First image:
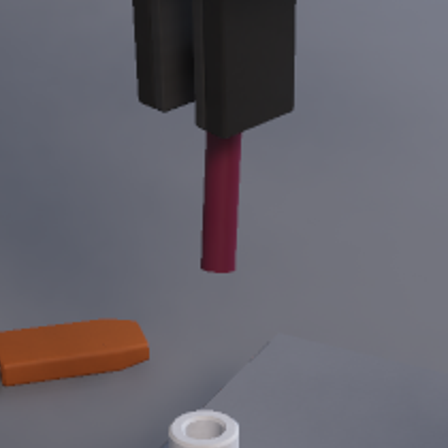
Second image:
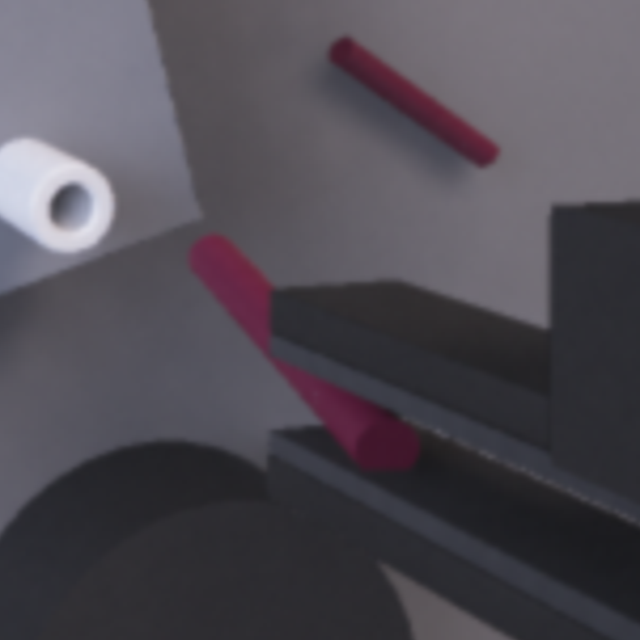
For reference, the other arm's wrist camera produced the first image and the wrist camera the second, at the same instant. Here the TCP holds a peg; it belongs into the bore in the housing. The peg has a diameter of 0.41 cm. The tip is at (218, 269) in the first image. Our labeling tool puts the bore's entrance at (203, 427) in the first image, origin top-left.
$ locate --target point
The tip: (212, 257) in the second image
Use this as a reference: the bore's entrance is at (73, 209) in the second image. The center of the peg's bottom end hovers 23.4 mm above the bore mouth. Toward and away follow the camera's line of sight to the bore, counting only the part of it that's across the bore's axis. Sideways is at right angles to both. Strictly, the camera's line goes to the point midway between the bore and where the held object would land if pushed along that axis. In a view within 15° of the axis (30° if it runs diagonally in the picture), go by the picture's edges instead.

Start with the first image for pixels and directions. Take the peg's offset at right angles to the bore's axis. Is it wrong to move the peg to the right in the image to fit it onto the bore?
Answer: Yes
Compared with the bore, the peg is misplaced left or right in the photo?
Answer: Right
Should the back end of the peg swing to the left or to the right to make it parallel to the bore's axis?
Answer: Left
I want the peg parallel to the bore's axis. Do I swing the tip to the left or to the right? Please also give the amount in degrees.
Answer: Right, 2.3°
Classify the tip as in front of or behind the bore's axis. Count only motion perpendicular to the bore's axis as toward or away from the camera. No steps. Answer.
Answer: In front
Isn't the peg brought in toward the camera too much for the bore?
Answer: Yes
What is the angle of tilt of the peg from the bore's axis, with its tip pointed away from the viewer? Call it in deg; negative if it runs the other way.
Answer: -12.6
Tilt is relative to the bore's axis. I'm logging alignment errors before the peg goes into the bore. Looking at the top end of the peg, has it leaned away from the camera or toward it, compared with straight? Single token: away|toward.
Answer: away
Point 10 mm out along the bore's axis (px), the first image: (203, 359)
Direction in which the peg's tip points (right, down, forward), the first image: [-0.07, 0.96, 0.26]
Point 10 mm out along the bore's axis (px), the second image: (125, 240)
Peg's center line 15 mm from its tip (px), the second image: (296, 348)
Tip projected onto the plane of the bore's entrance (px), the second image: (76, 183)
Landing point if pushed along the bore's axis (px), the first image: (217, 435)
